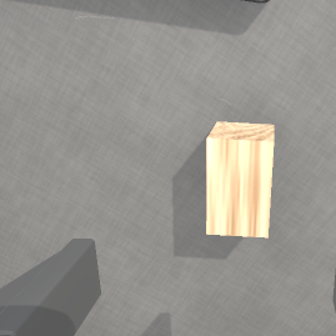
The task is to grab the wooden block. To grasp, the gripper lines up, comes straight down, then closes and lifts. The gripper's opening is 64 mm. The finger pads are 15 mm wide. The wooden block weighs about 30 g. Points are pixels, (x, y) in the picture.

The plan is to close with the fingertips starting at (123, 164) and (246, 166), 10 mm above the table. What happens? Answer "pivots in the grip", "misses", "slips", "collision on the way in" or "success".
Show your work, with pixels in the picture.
Way in: a finger hits the wooden block at (245, 199).
Answer: collision on the way in
